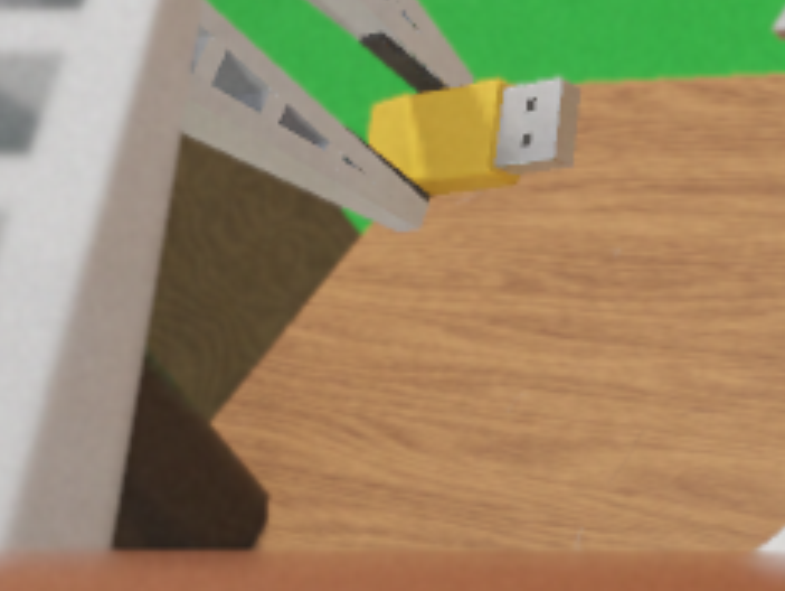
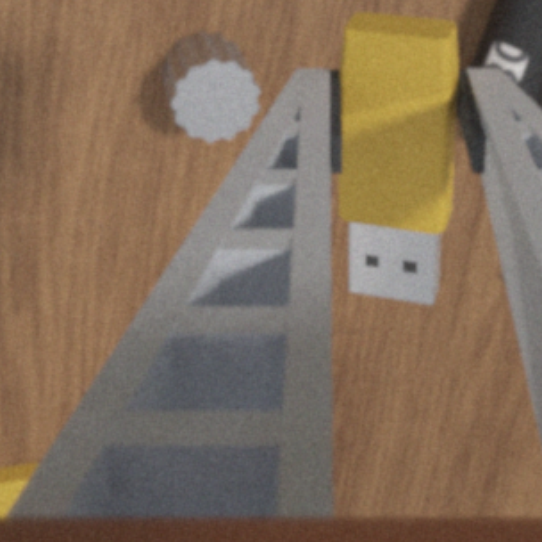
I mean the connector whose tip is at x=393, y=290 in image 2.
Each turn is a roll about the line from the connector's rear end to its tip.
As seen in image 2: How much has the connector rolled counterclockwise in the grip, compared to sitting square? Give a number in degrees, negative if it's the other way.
-15
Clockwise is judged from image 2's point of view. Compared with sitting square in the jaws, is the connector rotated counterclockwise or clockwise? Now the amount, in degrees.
clockwise, 15 deg
